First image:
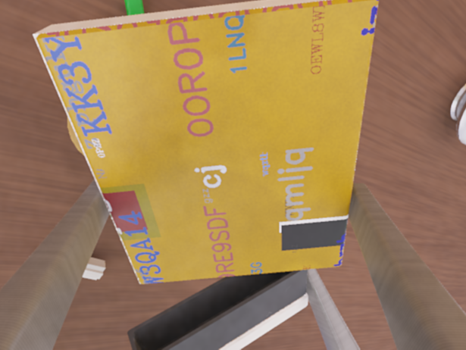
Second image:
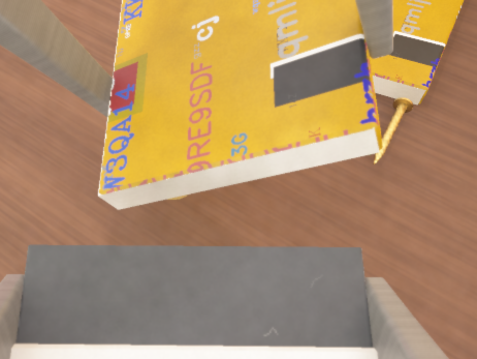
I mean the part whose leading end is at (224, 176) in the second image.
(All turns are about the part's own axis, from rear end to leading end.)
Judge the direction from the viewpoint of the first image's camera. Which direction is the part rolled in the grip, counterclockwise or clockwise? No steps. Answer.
counterclockwise

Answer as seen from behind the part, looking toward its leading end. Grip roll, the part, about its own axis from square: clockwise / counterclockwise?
counterclockwise

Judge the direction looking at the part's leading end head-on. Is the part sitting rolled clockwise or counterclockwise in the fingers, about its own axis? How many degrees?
2° clockwise

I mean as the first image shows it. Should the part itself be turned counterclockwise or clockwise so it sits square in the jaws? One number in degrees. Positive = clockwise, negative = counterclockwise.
2
